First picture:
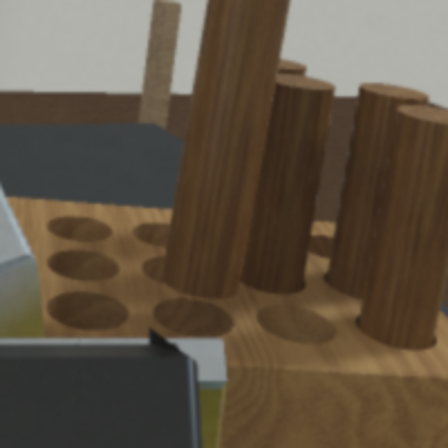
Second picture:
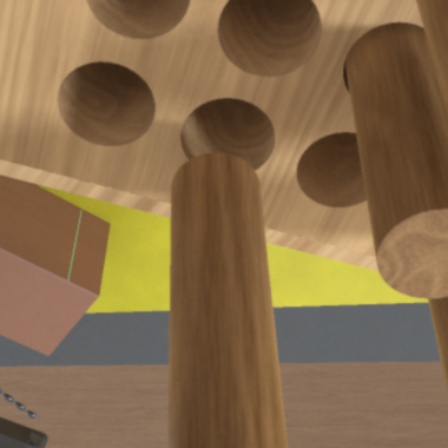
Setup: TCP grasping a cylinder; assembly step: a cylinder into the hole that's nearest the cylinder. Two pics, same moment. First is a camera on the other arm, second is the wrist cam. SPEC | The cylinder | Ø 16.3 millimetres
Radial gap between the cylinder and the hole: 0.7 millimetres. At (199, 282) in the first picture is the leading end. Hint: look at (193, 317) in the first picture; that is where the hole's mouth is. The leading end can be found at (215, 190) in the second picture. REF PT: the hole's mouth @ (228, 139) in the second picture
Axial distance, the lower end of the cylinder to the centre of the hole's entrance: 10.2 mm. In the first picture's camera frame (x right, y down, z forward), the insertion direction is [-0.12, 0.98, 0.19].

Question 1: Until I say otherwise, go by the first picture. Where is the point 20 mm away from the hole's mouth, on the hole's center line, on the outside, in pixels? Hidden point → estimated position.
(205, 230)
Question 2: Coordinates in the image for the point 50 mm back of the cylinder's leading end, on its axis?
(240, 48)
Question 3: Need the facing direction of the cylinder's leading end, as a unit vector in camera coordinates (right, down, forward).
[-0.15, 0.98, 0.15]
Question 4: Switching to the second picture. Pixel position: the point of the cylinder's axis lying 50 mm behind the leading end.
(225, 398)
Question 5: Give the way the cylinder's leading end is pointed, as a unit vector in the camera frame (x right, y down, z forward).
[-0.04, -0.69, 0.72]
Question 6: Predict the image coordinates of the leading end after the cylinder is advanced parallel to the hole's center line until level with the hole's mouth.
(216, 157)
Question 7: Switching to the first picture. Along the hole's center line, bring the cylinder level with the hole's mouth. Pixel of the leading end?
(193, 327)
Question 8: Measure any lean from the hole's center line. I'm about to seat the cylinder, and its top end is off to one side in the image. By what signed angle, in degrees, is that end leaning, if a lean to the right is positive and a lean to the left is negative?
2°
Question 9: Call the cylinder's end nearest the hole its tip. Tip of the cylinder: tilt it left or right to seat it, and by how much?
Right by 2°
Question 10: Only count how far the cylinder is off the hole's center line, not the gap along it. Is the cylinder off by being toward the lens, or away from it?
Toward the lens, 4.6 mm.
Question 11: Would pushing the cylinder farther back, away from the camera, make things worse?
No
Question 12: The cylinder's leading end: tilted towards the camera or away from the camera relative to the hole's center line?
towards
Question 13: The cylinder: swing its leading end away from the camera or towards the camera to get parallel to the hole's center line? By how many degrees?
away, 2°
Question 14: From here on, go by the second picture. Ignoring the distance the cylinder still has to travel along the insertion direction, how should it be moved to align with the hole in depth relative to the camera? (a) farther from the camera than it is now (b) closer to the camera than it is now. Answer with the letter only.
b
